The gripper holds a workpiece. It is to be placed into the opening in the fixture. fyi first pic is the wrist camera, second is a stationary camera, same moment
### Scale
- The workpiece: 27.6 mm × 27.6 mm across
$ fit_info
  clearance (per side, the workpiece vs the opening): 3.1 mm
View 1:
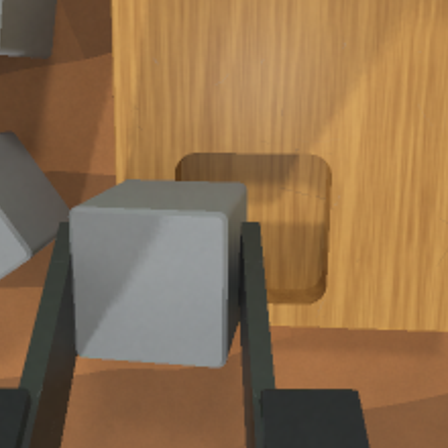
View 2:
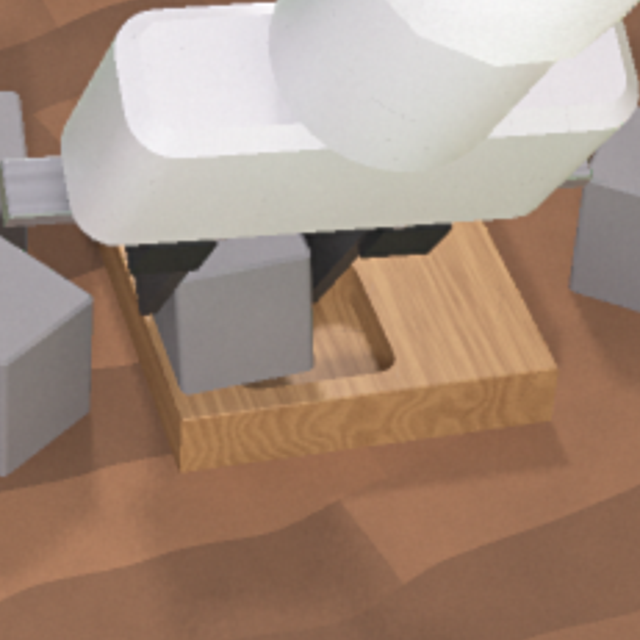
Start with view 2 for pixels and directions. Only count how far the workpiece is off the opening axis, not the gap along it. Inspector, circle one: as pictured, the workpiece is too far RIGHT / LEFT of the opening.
Left
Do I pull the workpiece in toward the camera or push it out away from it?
Push it out away from the camera, 7.5 mm.
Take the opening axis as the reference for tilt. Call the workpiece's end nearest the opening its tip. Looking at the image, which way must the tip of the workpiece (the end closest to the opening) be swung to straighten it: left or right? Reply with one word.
left
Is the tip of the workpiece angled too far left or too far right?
Too far right
